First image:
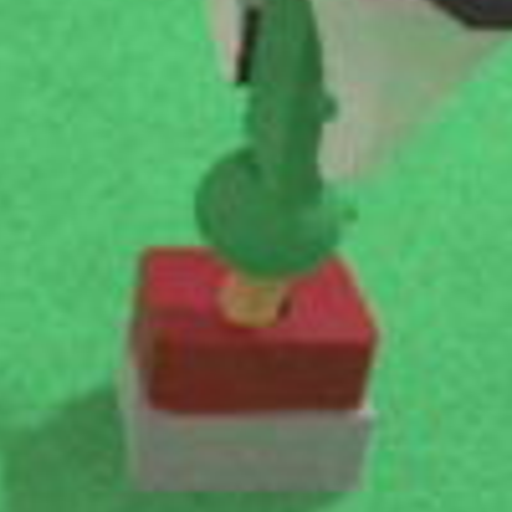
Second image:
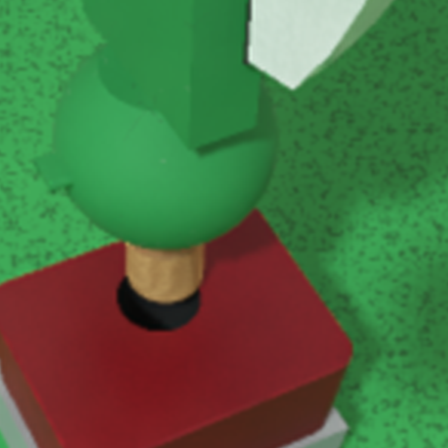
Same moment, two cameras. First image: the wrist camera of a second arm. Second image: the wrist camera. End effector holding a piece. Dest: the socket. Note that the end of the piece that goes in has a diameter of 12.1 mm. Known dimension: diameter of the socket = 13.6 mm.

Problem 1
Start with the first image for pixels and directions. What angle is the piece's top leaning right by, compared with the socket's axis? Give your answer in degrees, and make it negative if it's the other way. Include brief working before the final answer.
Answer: Tip at (249, 309)
50 mm back along its center line: (291, 100)
If it were straight, that would be at (281, 92)
The difference has a component of 10.7 px right
At about 5.23 px/mm, that's 10.7 / 5.23 = 2.0 mm
Its top leans asin(2.0 / 50) = 2° that way, so its tip points left
So: 2
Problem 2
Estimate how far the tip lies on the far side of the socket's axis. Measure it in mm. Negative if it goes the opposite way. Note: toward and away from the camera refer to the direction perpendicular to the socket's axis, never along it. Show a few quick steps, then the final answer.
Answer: The first image: tip at (249, 309), socket at (258, 303)
The second image: tip at (165, 274), socket at (158, 297)
Let g be the gap along the axis, d the offset away from the first image's camera, and s the offset to the right in the first image
s ≈ -1.7 mm
In the first image it looks -1.5 mm out along the axis: 0.85 g + 0.53 d = -1.5
In the second image it looks 3.5 mm out along the axis: 0.64 g - 0.75 d - 0.18 s = 3.5
Solving: g = 0.6 mm, d = -3.8 mm
So: -3.8
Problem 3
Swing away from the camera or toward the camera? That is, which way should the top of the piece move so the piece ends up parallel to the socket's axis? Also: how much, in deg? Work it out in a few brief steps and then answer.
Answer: If it were straight, the piece would be seen about 58° from end-on
It's seen about 54° from end-on
Its top leans 58 - 54 = 4° toward the camera, so its tip points away from the camera
So: 4 degrees away
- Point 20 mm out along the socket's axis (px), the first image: (271, 222)
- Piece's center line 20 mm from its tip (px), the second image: (165, 170)
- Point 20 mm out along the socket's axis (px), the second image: (165, 201)
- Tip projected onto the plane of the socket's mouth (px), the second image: (165, 277)
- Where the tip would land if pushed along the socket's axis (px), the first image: (248, 311)
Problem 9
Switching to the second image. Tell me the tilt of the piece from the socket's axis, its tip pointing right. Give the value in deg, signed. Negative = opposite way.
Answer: 3
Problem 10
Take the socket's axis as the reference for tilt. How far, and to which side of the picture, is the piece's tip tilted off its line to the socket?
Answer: 3° to the right
